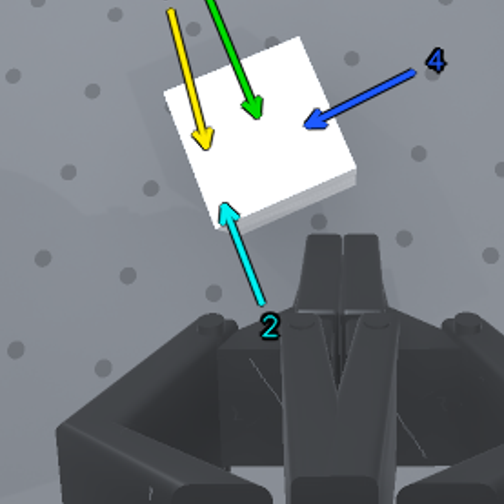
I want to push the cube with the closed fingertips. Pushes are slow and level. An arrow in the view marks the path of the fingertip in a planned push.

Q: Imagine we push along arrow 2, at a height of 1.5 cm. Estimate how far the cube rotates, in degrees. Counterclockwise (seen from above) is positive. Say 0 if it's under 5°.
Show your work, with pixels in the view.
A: The push goes from [261, 303] to [224, 206].
In the view, it goes mostly up.
The center of mass is at [267, 142].
The push's line passes left of the center of mass.
Pushing up, left of the center of mass, turns it clockwise.
Answer: -31
